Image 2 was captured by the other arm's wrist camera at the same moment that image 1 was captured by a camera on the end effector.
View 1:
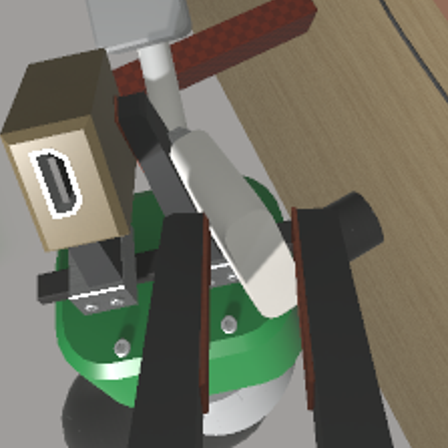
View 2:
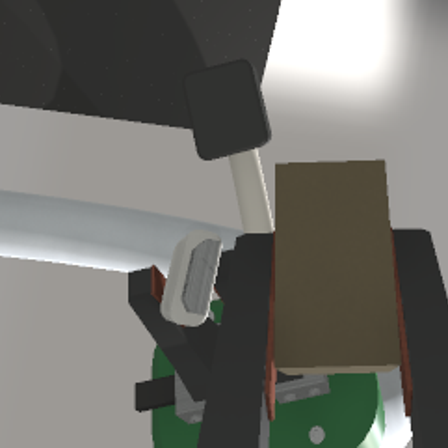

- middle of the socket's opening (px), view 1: (58, 182)
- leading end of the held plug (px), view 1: (190, 155)
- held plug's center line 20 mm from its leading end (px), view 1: (222, 202)
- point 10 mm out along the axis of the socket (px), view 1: (50, 216)
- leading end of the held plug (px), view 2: (201, 275)
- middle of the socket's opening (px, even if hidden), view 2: (338, 272)
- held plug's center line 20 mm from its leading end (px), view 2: (191, 278)
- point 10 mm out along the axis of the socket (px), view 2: (338, 279)
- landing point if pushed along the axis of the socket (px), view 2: (200, 274)
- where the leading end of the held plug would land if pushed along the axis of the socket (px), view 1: (190, 152)
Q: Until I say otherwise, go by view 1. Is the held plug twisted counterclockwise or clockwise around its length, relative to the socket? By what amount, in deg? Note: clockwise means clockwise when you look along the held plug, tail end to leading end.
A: 10 degrees counterclockwise
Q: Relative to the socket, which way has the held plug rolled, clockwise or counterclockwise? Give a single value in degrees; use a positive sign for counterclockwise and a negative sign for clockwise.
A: +10
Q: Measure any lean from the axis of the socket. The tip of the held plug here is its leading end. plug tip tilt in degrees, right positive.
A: -14
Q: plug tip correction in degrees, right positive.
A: 14
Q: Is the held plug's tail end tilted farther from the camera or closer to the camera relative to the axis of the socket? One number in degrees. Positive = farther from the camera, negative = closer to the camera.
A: -13
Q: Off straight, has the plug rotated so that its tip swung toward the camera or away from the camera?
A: Away from the camera
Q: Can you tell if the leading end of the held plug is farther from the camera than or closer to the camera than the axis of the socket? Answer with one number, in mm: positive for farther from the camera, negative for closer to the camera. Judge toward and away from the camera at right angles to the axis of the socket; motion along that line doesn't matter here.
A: -9.9
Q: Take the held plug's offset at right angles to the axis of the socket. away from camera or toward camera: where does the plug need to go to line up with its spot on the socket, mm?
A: away from camera, 9.9 mm
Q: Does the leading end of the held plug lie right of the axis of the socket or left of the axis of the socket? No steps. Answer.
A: right
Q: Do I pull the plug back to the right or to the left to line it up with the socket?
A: left
